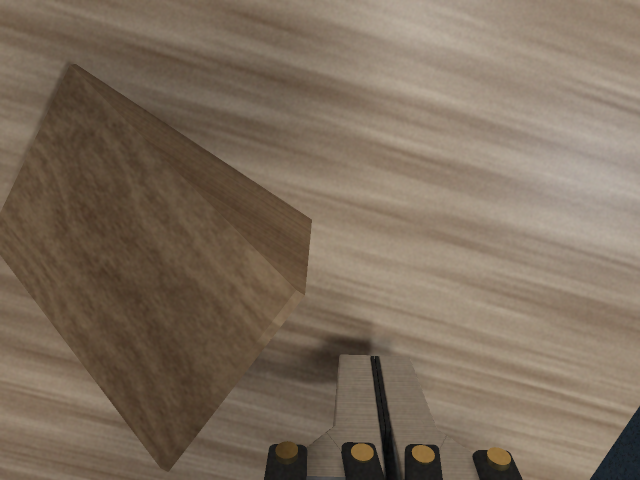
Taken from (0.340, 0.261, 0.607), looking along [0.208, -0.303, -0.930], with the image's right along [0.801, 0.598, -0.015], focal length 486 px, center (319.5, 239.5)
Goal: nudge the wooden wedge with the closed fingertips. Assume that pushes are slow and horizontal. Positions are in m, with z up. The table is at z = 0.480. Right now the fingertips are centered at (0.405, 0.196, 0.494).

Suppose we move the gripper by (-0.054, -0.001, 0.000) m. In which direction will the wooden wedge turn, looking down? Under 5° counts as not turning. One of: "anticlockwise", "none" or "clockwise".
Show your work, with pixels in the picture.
The push goes from (372, 390) to (207, 290).
In the picture, it goes mostly left.
The center of mass is at (167, 269).
The push's line passes through the center of mass.
Pushing left, through the center of mass, slides it with almost no turn.
Answer: none

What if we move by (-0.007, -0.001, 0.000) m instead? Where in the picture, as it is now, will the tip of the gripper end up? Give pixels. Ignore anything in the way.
(349, 381)

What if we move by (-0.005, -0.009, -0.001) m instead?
(339, 399)

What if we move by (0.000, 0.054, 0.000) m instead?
(509, 248)
